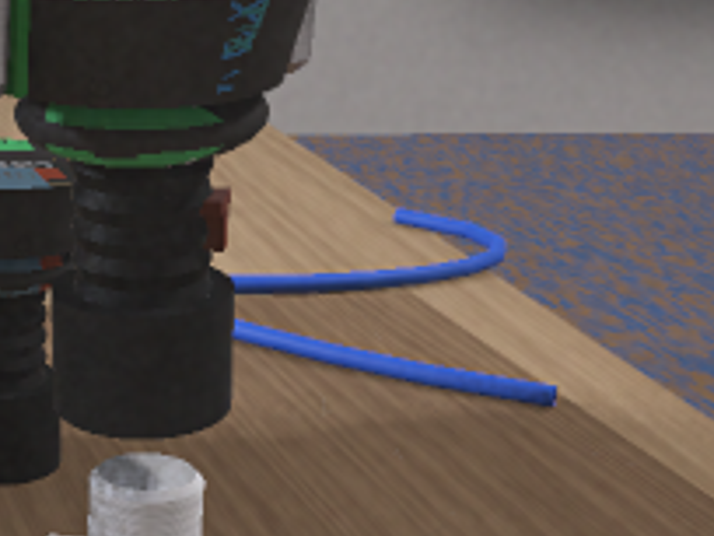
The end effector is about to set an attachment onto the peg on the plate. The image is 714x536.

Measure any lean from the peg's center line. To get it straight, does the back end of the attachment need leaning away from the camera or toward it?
Away from the camera
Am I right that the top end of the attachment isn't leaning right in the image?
Yes
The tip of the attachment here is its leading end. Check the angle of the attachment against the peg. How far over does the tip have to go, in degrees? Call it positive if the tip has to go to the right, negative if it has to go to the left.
-3°
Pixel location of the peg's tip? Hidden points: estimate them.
(147, 471)
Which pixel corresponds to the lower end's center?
(142, 403)
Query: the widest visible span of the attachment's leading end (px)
176 px
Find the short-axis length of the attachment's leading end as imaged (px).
70 px
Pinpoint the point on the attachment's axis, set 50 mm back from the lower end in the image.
(141, 117)
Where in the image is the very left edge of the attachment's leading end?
(54, 403)
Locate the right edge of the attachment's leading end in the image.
(231, 404)
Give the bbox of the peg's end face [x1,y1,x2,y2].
[98, 453, 196, 491]
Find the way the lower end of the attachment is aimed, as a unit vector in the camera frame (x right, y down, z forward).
[0.02, 0.88, 0.48]
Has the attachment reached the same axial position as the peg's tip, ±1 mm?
no
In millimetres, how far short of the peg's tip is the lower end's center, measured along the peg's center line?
12.3 mm
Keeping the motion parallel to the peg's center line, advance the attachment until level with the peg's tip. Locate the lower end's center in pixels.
(140, 468)
